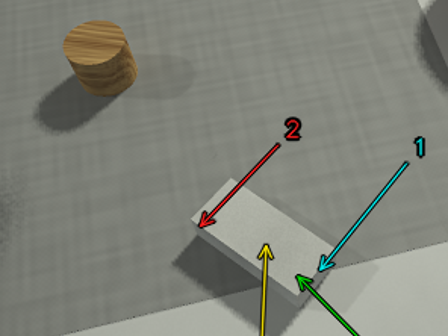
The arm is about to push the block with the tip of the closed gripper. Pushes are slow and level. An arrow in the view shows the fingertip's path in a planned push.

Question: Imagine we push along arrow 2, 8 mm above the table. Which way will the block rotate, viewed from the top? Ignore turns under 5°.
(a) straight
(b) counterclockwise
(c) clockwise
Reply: b
